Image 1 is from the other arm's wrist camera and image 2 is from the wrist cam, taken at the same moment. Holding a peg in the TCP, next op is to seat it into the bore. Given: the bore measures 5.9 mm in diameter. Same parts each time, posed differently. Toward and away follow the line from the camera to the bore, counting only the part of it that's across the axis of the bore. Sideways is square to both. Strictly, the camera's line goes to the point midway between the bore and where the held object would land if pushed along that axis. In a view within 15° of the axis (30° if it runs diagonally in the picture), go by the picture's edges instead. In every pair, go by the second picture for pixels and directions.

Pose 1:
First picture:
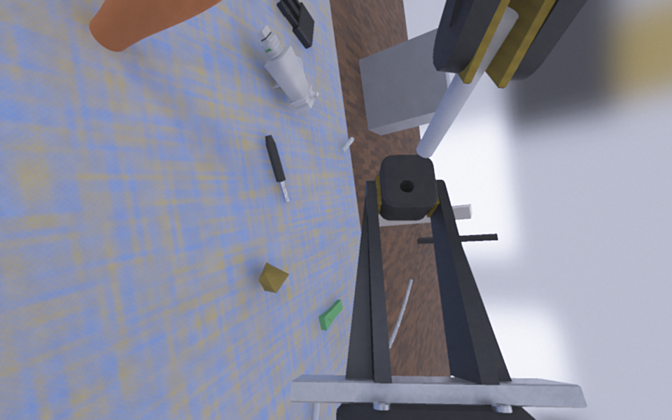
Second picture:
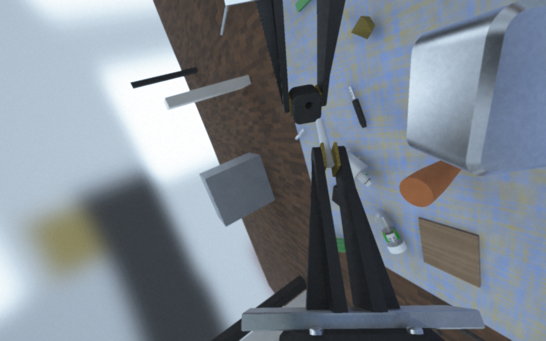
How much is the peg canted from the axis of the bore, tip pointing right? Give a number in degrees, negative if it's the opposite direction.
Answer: 10

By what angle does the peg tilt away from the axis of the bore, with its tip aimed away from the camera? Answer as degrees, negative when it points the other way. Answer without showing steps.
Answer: -3

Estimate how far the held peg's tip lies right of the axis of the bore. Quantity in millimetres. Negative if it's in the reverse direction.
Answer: 1.0

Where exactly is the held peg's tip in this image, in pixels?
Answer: (319, 121)

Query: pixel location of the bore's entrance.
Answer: (309, 105)

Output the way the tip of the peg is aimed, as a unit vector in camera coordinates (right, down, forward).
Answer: [0.00, -0.76, 0.65]

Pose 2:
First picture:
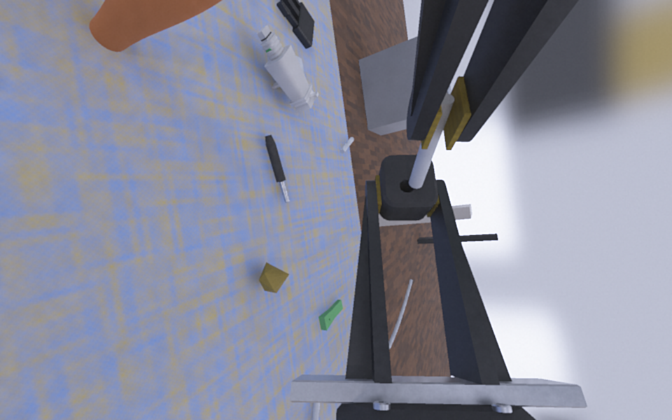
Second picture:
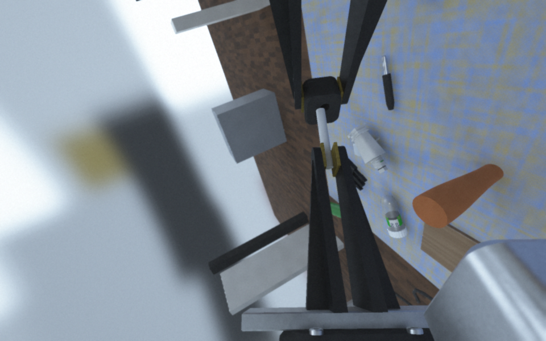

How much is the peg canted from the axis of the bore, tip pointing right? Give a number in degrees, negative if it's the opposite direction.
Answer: 2

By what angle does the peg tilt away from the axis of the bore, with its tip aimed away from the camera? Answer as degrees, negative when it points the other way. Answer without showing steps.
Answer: -11

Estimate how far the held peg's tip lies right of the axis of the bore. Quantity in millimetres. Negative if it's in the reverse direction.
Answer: -3.3

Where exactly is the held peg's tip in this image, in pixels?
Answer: (320, 110)

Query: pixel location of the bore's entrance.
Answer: (325, 107)

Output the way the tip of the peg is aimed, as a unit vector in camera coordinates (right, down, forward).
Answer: [-0.04, -0.93, 0.35]

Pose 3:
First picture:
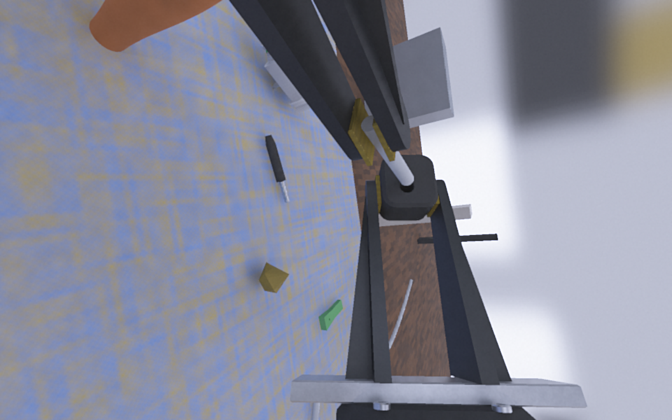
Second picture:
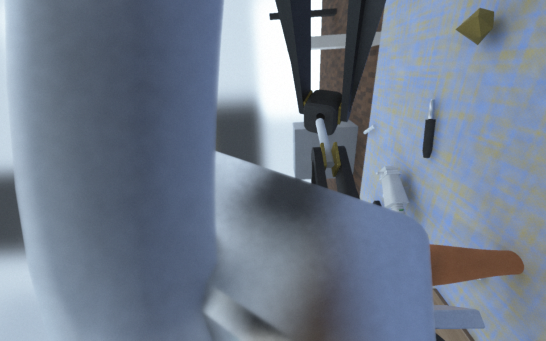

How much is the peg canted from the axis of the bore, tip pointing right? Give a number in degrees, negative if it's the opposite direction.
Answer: -25

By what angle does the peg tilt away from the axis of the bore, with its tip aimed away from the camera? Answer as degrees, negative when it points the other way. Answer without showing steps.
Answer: 10

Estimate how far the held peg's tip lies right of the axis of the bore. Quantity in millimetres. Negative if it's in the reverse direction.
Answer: 0.9

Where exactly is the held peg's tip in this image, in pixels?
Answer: (319, 121)

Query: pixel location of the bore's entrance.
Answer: (320, 117)

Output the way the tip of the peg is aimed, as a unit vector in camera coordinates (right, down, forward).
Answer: [0.00, -0.76, 0.65]

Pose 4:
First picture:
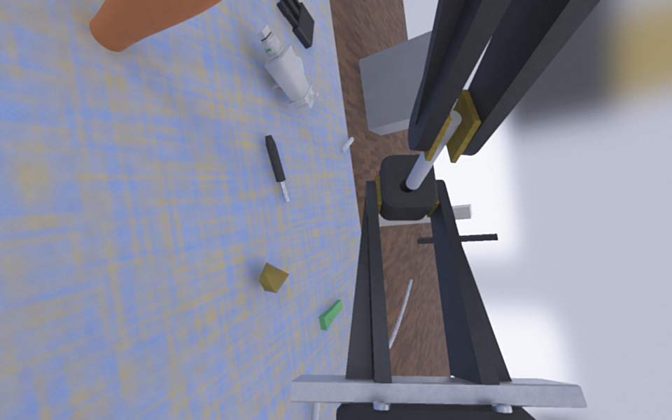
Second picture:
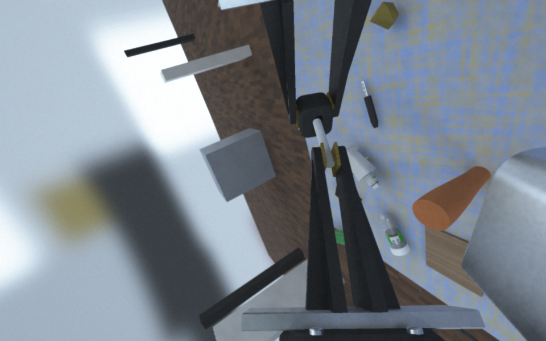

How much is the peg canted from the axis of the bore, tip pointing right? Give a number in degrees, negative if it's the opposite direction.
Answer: 3

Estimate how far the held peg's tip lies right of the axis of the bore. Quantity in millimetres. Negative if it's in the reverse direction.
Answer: -1.9

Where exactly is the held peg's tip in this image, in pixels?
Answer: (316, 121)

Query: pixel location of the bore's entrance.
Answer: (319, 119)

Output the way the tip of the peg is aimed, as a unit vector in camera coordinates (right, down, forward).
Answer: [-0.06, -0.75, 0.65]
